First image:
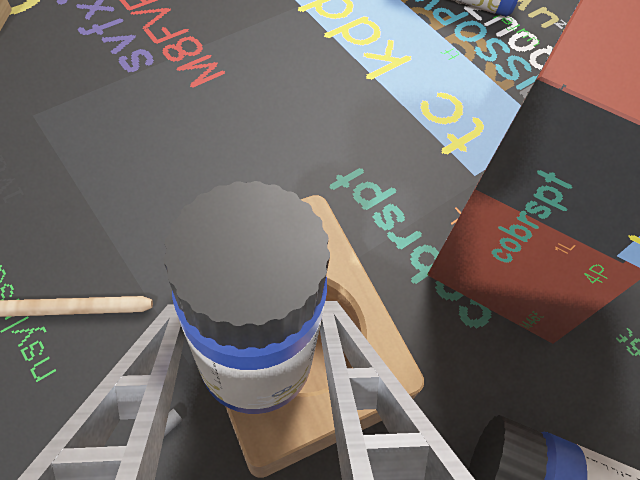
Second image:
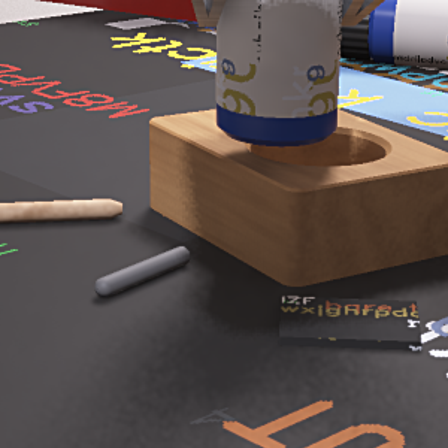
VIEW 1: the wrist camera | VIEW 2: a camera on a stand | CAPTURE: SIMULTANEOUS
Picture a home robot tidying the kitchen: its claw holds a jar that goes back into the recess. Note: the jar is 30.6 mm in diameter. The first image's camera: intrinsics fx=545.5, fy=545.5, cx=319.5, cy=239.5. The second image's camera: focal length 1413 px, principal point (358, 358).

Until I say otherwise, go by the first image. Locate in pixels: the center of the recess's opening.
(302, 331)
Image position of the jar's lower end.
(256, 359)
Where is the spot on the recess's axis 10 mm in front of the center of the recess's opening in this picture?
(304, 318)
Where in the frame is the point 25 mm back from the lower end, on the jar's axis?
(254, 327)
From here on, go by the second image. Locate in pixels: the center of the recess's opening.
(318, 144)
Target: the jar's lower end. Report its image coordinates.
(276, 132)
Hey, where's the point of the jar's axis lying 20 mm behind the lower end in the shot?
(278, 53)
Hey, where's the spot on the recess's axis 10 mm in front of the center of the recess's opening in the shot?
(319, 107)
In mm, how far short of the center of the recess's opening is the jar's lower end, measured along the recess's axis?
6.6 mm
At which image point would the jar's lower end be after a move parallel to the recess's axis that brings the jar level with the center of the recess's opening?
(276, 157)
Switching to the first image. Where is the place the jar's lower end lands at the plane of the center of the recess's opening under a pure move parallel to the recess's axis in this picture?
(257, 366)
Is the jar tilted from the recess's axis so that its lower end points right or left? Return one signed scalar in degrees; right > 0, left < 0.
0
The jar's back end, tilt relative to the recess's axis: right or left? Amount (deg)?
0°
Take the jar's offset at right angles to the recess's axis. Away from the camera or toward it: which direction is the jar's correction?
Away from the camera.
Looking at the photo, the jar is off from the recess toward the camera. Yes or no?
Yes
